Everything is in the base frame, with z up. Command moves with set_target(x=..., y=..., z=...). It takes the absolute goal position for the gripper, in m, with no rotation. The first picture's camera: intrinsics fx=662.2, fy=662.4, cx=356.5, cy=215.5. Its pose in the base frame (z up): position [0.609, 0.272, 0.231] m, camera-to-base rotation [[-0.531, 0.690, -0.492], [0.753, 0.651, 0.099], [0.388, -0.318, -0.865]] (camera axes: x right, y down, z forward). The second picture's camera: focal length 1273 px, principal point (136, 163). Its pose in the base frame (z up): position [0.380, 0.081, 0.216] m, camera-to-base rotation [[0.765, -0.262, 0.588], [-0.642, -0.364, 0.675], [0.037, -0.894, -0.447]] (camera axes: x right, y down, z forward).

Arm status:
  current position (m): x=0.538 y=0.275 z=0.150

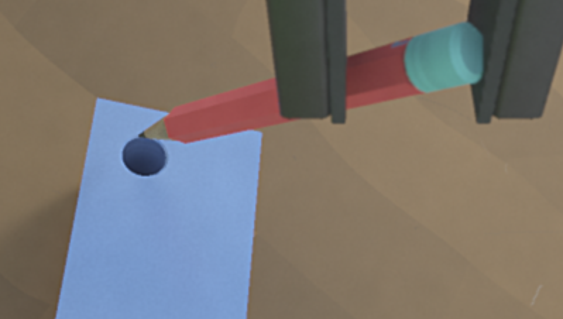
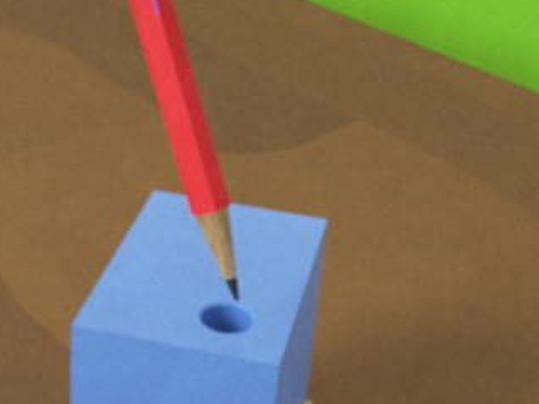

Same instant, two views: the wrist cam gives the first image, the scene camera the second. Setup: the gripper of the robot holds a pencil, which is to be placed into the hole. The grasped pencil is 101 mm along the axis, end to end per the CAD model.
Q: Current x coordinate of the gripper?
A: 0.538
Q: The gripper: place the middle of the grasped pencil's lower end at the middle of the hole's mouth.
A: set_target(x=0.539, y=0.278, z=0.144)
